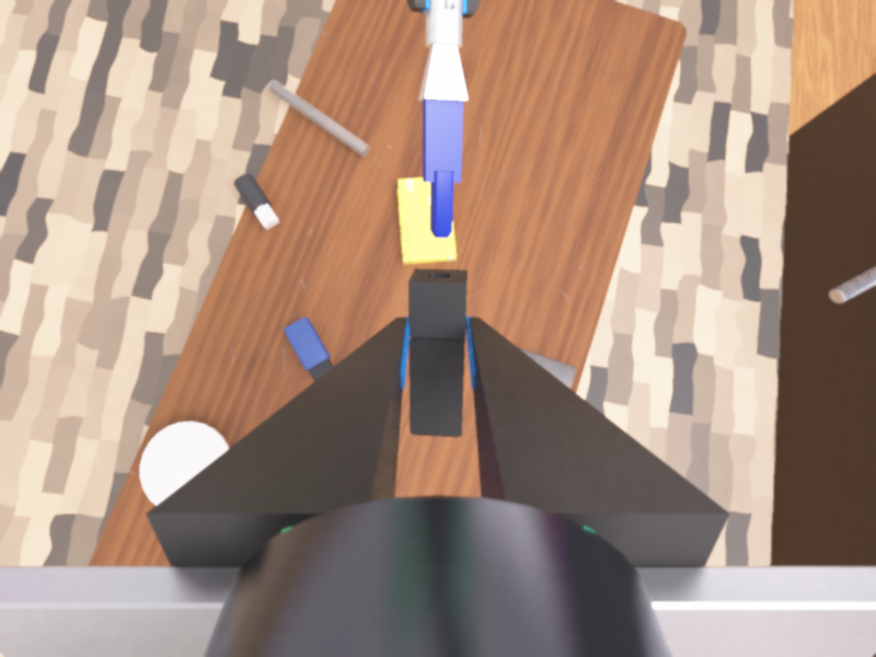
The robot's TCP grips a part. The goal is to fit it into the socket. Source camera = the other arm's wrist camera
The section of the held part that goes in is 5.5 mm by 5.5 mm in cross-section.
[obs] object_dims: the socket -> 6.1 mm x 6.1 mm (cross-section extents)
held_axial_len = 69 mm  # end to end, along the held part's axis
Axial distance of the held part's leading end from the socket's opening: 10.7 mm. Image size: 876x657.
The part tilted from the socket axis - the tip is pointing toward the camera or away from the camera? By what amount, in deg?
0°
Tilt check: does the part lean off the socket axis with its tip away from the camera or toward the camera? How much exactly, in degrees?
0°
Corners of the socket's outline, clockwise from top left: [429, 272], [450, 273], [449, 278], [428, 277]
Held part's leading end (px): [440, 237]
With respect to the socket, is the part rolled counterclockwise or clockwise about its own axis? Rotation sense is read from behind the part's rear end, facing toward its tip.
Counterclockwise
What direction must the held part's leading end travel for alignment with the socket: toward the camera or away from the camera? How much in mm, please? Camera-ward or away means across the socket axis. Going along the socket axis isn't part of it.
Toward, 3 mm
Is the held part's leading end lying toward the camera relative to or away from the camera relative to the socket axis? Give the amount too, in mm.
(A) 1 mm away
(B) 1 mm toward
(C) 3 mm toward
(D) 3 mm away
D
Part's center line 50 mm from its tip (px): [443, 39]
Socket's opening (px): [439, 275]
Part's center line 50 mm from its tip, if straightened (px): [443, 39]
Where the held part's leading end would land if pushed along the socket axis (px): [440, 273]
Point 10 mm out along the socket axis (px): [439, 241]
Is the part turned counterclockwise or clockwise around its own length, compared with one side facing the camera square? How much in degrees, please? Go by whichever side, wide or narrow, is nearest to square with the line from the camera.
Can't tell exactly from this view: somewhere between 6° counterclockwise and 34° counterclockwise. I'd look again from closer, or from another side.
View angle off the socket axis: 76°
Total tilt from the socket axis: 0°
